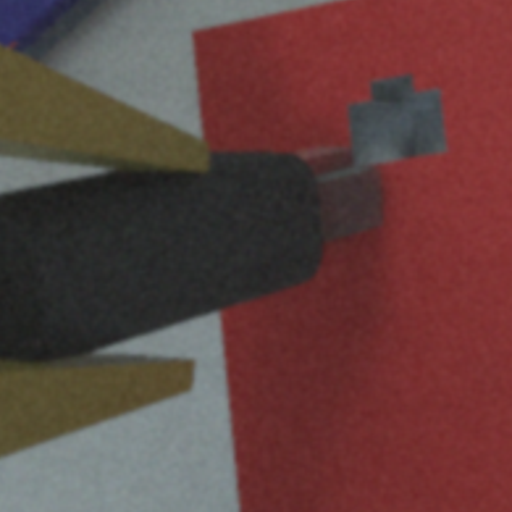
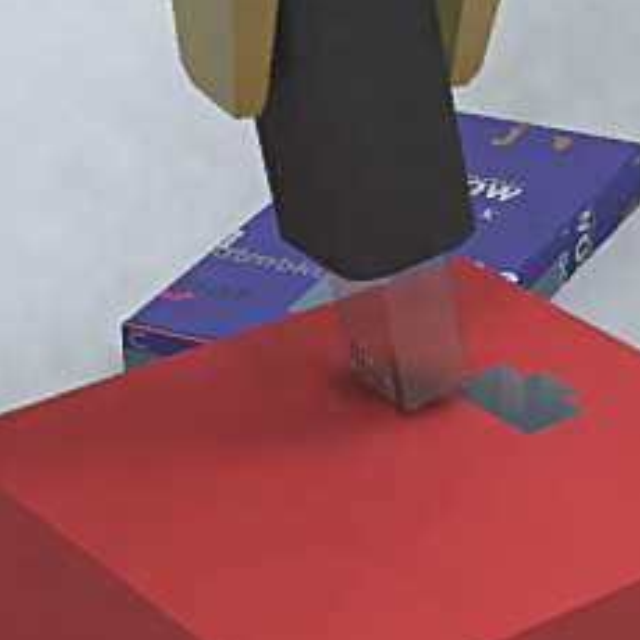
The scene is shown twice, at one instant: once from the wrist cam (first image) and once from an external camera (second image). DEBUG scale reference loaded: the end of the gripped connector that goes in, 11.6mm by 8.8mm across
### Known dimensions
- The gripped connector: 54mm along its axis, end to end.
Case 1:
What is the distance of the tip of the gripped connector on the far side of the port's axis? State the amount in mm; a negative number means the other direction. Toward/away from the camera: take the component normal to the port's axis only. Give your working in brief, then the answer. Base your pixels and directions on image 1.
Image 1: leading end at (341, 194), port at (396, 127)
Image 2: leading end at (407, 379), port at (513, 398)
Let g be the gap along the axis, d the offset away from image 1's camera, and s the offset downward in image 1
s ≈ 7.9 mm
In image 1 it looks 5.6 mm out along the axis: 0.5 g + 0.87 d - 0.04 s = 5.6
In image 2 it looks 1.6 mm out along the axis: 0.88 g + 0.41 d - 0.24 s = 1.6
Solving: g = 1.1 mm, d = 6.2 mm
Answer: 6.2
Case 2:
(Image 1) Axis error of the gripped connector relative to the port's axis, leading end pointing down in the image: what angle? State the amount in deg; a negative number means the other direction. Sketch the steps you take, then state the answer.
Leading end at (341, 194)
30 mm back along its center line: (161, 240)
If it were straight, that would be at (180, 192)
The difference has a component of 50.0 px down in the image
At about 10.08 px/mm, that's 50.0 / 10.08 = 5.0 mm
Its rear end leans asin(5.0 / 30) = 10° that way, so its leading end points up in the image
Answer: -10
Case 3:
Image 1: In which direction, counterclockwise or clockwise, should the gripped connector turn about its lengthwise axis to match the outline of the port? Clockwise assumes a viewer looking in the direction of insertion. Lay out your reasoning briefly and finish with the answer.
Across its leading end, its midline runs from (339, 156) to (344, 232)
Matched to the port, that would run from (334, 157) to (348, 231)
So it's rolled about 9° clockwise
Answer: counterclockwise
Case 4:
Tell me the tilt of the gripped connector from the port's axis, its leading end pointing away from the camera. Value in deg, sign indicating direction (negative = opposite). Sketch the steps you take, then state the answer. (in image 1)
Leading end at (341, 194)
30 mm back along its center line: (161, 240)
If it were straight, that would be at (180, 192)
The difference has a component of 19.7 px farther from the camera
At about 8.2 px/mm, that's 19.7 / 8.2 = 2.4 mm
Its rear end leans asin(2.4 / 30) = 5° that way, so its leading end points closer to the camera
Answer: -5
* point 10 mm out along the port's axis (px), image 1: (350, 123)
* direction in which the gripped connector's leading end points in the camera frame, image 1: [0.49, -0.13, 0.86]
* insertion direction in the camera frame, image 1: [0.42, 0.03, 0.91]
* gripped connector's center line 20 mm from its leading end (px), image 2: (368, 185)
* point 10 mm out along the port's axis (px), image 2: (516, 301)
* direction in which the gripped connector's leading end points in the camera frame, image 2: [0.20, 0.84, 0.51]
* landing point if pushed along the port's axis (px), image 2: (407, 389)
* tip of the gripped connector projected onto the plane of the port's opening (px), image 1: (346, 194)
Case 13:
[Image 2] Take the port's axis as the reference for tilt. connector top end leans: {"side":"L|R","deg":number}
{"side":"L","deg":11}
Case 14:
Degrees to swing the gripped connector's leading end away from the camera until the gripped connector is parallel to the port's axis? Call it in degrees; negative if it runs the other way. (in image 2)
-1
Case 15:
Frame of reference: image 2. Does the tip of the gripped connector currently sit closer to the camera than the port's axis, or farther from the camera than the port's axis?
farther
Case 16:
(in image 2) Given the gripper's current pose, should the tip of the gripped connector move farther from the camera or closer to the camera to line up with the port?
closer
